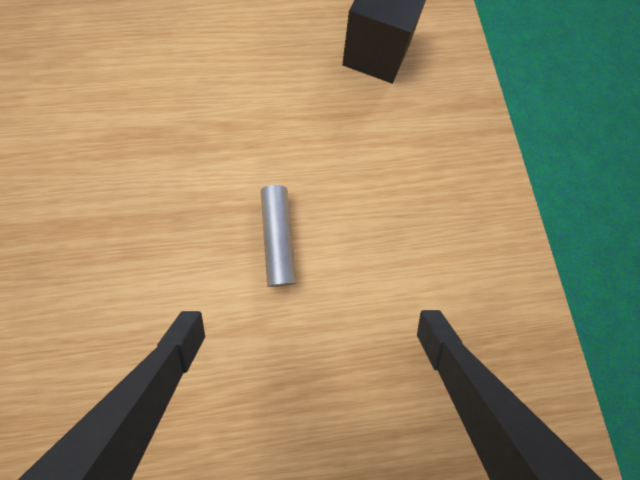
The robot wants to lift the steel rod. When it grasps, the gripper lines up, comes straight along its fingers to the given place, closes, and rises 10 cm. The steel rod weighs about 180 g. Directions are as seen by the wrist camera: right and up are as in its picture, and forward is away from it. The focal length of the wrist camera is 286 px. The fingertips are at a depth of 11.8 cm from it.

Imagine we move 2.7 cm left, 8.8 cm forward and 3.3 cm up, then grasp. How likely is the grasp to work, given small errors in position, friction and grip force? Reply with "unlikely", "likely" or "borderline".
likely
